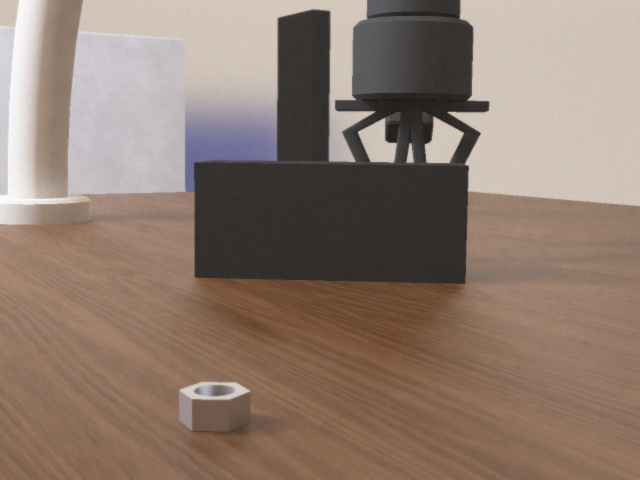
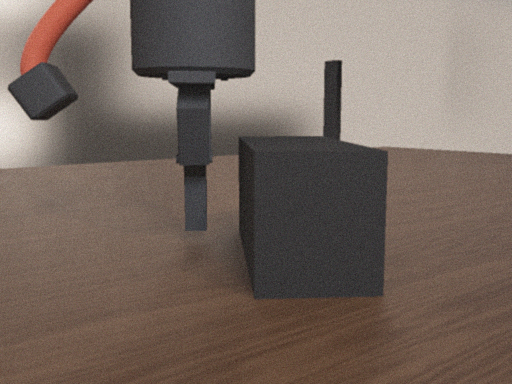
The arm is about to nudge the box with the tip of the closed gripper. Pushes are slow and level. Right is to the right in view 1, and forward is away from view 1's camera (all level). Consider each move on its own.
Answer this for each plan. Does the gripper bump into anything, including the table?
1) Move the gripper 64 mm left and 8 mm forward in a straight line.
No
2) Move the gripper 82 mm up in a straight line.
No
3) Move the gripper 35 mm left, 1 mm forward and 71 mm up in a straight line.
No
